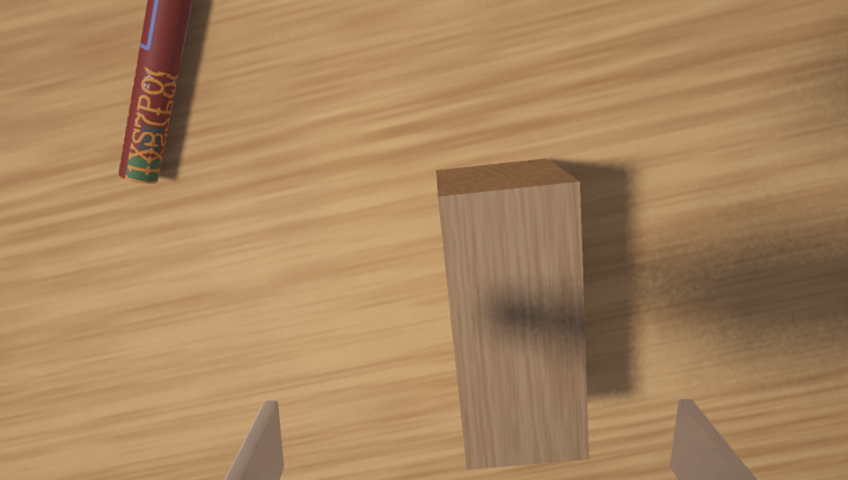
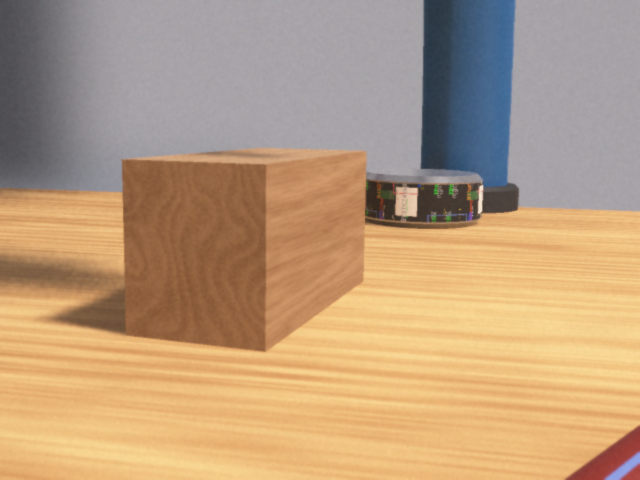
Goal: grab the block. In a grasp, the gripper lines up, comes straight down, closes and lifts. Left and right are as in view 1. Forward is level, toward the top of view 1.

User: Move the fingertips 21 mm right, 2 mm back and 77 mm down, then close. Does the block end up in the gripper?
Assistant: No.

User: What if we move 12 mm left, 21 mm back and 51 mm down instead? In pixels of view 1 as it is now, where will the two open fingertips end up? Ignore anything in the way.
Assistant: (288, 395) and (561, 394)

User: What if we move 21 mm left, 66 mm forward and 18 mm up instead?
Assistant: (95, 151) and (638, 146)

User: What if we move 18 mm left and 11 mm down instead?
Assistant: (220, 407) and (582, 405)

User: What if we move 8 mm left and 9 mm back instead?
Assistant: (249, 468) and (632, 467)

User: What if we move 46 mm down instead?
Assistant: (319, 342) and (610, 341)

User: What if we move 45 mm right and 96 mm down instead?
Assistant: (459, 284) and (687, 282)
